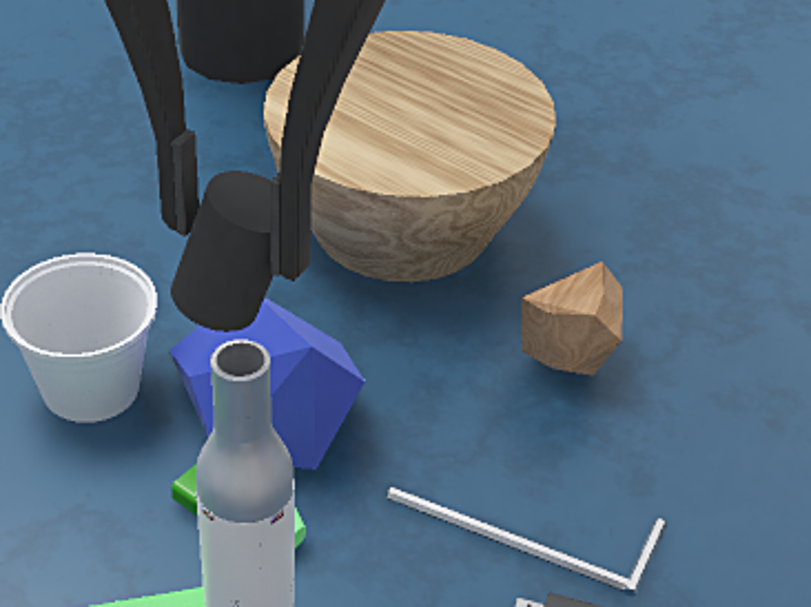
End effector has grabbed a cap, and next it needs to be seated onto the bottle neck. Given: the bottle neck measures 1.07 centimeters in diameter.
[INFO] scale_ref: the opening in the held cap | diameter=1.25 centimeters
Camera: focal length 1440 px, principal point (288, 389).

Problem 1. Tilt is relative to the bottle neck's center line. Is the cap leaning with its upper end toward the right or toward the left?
Its upper end is leaning toward the right.
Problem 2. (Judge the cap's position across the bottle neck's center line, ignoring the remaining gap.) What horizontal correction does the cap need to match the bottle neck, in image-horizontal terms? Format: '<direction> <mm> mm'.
right 4 mm
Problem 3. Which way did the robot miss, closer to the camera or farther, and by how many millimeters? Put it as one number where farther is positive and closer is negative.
+2 mm
